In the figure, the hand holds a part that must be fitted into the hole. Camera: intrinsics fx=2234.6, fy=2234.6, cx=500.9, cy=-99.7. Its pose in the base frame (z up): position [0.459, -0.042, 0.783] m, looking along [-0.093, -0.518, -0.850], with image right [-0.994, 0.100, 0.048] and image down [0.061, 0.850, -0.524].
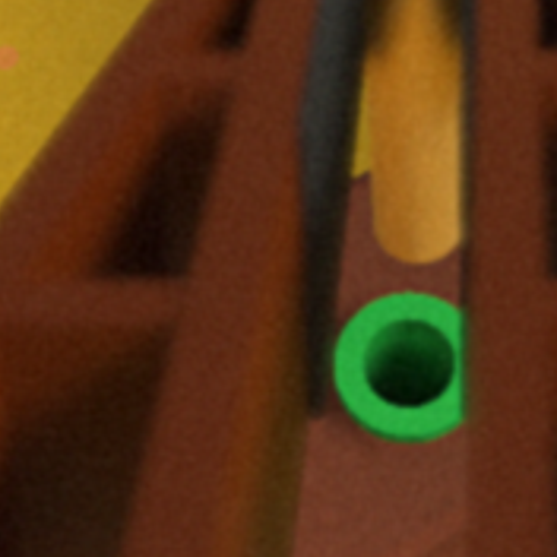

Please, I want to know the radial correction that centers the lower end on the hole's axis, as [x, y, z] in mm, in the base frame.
[-0.2, -4.2, 0.0]
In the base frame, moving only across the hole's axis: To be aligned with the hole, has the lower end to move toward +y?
no
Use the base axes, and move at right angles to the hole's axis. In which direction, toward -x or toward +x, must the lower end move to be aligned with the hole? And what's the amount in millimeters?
0 mm
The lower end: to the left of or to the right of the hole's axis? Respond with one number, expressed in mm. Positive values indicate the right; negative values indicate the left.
0
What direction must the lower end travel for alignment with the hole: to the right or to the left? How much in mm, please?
0 mm
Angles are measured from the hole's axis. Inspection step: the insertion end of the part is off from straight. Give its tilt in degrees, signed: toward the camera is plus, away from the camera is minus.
3°
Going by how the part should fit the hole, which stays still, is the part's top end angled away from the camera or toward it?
The top end is angled 3 degrees away from the camera.
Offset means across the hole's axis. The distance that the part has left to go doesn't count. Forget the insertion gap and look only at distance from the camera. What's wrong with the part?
Too close to the camera.
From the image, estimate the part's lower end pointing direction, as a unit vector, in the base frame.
[-0.02, 0.06, -1.00]
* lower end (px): (418, 222)
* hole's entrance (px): (409, 363)
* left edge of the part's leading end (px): (373, 221)
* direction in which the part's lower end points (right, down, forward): [-0.02, 0.57, 0.82]
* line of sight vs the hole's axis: 20°
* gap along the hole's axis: 39 mm
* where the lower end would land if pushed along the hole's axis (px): (410, 412)
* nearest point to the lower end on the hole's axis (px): (416, 165)
